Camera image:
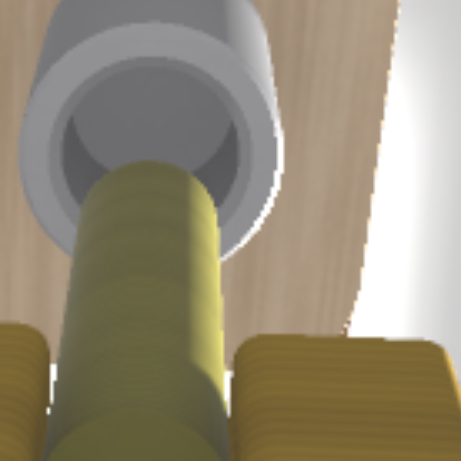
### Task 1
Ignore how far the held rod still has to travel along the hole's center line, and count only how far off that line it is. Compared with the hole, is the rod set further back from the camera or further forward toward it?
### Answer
Further back
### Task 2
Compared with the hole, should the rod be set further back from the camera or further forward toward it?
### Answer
Further forward
